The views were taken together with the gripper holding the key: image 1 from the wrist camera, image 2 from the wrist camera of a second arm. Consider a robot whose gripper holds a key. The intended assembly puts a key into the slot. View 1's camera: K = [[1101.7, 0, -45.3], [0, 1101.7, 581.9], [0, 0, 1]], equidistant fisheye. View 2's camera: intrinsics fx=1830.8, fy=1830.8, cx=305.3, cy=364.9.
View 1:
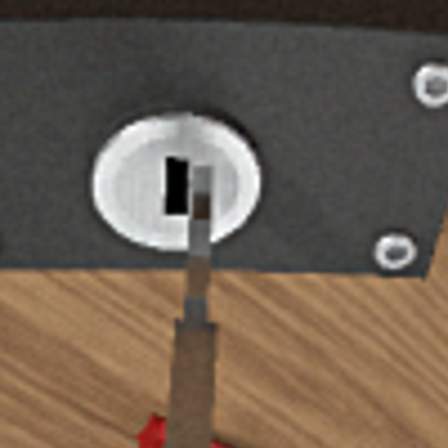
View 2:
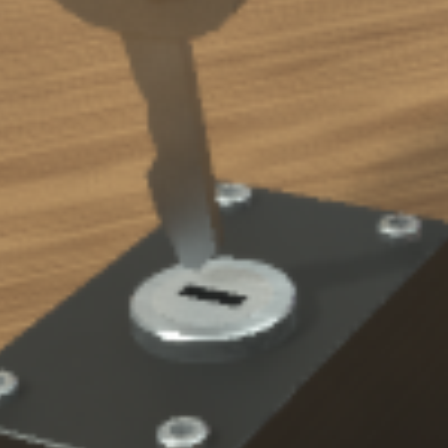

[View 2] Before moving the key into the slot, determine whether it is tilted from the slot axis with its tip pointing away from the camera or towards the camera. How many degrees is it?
Away, 6°

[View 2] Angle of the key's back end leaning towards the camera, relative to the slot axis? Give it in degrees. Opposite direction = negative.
6

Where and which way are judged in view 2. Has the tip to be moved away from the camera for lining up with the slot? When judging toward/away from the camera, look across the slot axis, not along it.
No

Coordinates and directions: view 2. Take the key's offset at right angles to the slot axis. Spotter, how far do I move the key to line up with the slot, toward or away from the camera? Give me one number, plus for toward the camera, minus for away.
+3.9 mm

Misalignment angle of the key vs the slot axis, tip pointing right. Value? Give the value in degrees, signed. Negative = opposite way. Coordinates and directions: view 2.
4

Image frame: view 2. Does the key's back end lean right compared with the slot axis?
No
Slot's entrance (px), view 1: (177, 187)
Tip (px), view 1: (202, 174)
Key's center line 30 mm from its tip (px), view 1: (191, 387)
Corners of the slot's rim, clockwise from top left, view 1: (166, 157), (191, 157), (186, 215), (163, 215)
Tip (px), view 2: (195, 264)
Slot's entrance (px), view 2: (212, 295)
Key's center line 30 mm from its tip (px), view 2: (150, 21)
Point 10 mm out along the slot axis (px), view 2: (204, 214)
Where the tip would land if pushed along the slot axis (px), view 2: (197, 281)
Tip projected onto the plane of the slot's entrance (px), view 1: (200, 161)

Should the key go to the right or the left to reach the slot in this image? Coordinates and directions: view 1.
The left

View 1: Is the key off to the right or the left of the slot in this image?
The right
